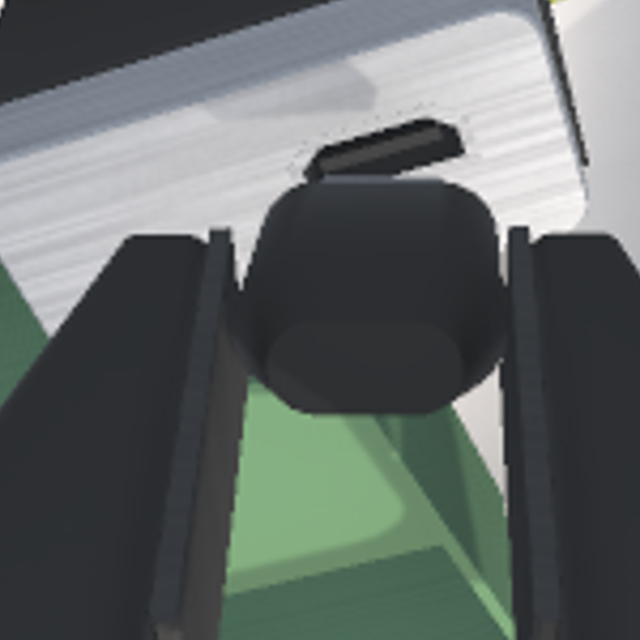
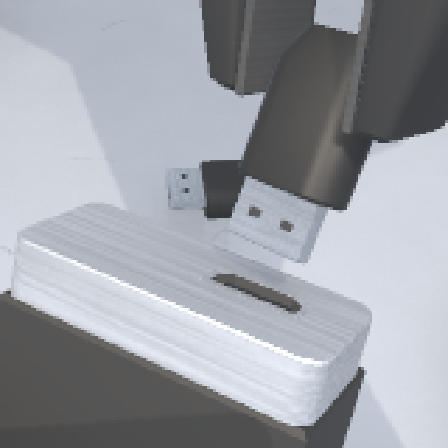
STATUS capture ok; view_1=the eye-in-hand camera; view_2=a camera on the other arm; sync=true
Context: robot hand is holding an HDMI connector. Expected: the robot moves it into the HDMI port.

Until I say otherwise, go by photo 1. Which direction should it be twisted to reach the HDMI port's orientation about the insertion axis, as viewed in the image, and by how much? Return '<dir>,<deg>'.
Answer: counterclockwise,17
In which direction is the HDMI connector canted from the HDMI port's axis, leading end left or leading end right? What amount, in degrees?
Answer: 3° right
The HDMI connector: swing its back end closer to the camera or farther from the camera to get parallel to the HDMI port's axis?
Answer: farther
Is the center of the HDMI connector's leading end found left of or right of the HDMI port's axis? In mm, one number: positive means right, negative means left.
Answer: 0.1
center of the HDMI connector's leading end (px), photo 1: (383, 202)
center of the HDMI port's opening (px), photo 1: (380, 154)
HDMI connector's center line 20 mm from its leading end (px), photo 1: (373, 291)
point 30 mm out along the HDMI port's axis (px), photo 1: (390, 379)
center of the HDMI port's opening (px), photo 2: (258, 291)
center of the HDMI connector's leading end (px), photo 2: (269, 247)
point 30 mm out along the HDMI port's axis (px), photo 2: (303, 103)
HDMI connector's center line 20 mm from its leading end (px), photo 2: (316, 121)
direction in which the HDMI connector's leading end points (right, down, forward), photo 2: [-0.34, 0.93, 0.12]
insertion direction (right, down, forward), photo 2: [-0.19, 0.91, 0.37]
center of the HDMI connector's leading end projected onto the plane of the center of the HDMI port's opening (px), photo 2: (258, 291)
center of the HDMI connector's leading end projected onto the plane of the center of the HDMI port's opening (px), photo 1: (381, 154)
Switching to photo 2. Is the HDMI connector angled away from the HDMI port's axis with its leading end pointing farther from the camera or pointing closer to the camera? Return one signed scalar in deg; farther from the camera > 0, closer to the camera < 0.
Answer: -15
